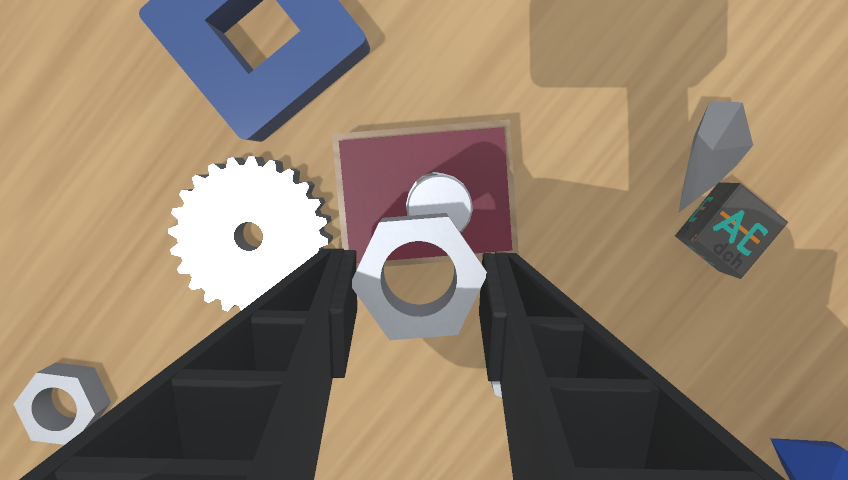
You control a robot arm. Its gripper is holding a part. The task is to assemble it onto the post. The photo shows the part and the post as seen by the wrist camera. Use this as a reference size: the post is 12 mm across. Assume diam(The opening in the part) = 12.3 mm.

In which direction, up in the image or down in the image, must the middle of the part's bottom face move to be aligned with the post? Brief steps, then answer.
Leading end at (419, 269), post at (439, 207)
Gap along the axis ≈ 1.3 mm
Pushed straight on, it lands at (419, 268)
Its miss has a component of 60.8 px down in the image
Scale that way ≈ 5.64 px/mm
Offset = 60.8 / 5.64 = 10.8 mm
So: up
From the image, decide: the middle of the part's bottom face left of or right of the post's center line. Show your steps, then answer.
Leading end at (419, 269), post at (439, 207)
Gap along the axis ≈ 1.3 mm
Pushed straight on, it lands at (419, 268)
Its miss has a component of 20.6 px left
Scale that way ≈ 5.67 px/mm
Offset = 20.6 / 5.67 = 3.6 mm
So: left
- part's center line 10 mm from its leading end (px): (418, 278)
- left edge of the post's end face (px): (406, 207)
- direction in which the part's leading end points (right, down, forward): [0.00, -0.11, 0.99]
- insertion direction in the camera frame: [0.00, -0.11, 0.99]
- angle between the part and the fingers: 18°
